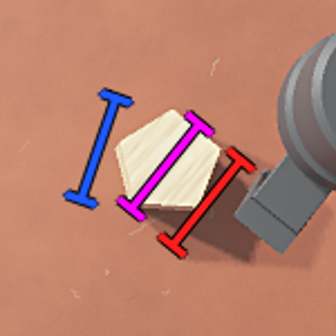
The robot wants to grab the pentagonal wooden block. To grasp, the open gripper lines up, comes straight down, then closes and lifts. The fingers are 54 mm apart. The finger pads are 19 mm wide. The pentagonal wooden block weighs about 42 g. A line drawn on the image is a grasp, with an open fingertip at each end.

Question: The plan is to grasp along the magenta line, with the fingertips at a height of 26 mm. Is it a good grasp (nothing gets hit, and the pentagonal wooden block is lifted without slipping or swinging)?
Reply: Yes
